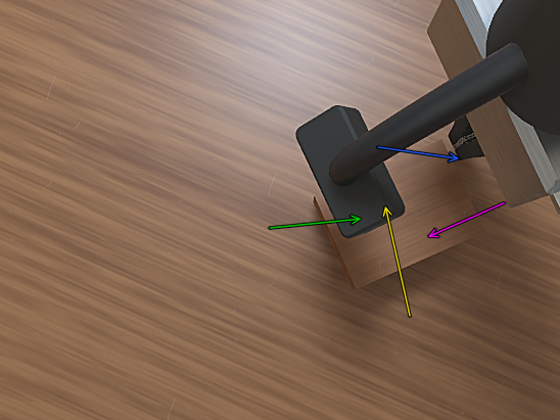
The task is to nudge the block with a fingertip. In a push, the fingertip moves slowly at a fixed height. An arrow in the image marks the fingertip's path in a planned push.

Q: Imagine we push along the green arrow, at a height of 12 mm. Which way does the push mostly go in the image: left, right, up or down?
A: right

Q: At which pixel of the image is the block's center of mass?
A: (395, 216)

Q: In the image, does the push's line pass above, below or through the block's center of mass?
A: Through it

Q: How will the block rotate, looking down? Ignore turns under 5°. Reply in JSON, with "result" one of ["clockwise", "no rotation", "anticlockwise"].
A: {"result": "no rotation"}
